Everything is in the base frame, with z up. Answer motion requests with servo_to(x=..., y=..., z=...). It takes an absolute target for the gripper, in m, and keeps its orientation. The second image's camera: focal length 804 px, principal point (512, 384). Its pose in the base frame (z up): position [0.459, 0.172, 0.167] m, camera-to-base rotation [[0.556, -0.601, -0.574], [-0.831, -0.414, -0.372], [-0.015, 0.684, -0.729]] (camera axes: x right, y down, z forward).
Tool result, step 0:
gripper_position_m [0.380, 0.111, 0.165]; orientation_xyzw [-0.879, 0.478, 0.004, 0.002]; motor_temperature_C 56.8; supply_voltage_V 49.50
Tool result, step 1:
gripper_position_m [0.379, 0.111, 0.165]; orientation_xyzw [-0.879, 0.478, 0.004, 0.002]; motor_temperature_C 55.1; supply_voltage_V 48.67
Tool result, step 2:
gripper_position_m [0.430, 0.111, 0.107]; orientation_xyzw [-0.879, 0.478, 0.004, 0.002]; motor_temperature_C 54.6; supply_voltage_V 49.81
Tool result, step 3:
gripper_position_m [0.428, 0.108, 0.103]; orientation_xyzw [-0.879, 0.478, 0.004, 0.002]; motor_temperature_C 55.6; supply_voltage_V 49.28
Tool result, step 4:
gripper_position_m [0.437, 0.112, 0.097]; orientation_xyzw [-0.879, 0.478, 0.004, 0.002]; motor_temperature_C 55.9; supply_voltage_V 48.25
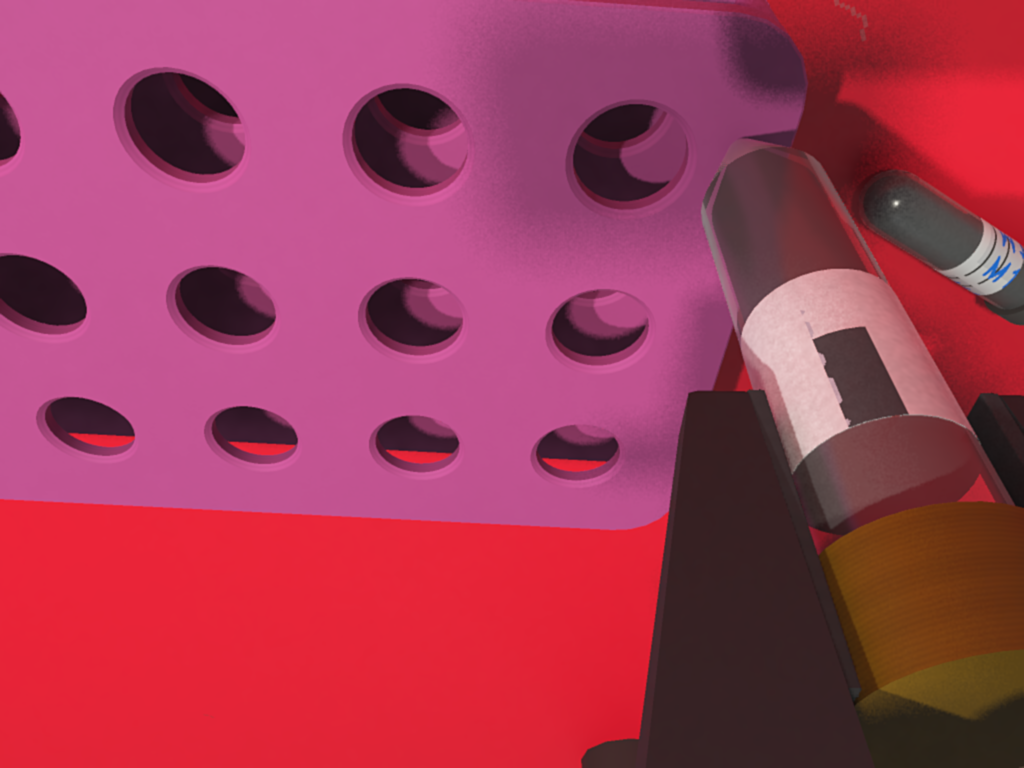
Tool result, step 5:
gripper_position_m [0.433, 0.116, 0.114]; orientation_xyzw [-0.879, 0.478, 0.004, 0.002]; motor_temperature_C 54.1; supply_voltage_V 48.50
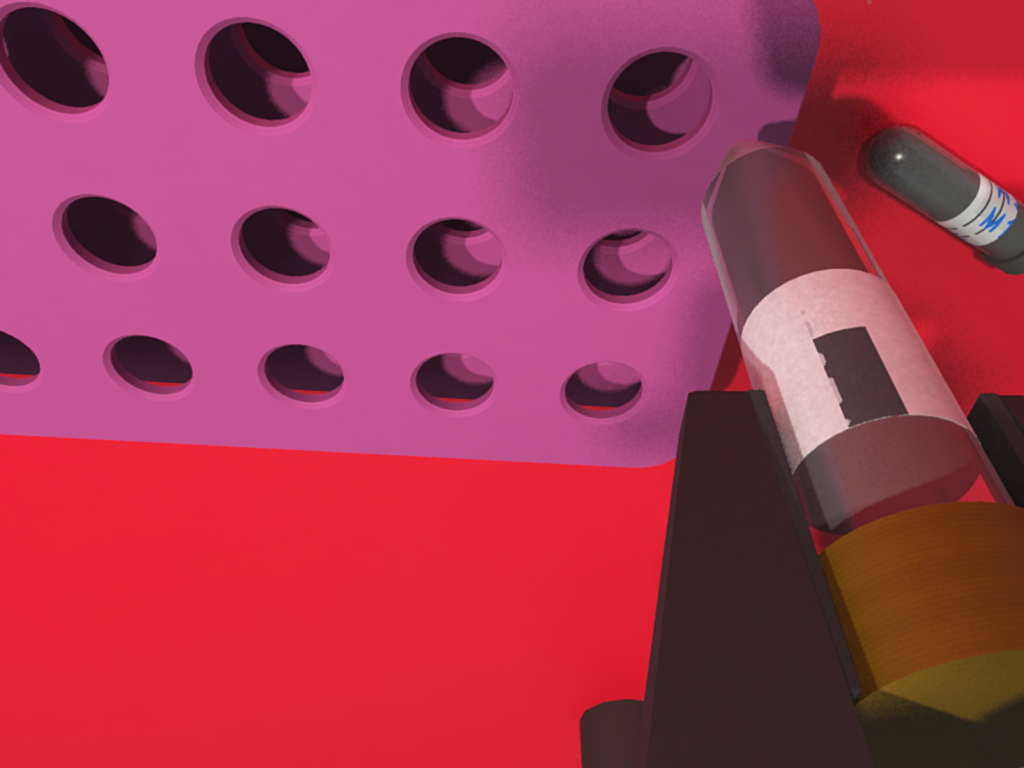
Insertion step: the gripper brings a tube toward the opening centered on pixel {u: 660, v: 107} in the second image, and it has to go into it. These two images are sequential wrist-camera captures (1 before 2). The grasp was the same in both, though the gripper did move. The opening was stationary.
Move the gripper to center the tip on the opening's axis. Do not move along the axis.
servo_to(x=0.426, y=0.122, z=0.114)
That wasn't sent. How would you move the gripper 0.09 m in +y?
servo_to(x=0.433, y=0.206, z=0.114)
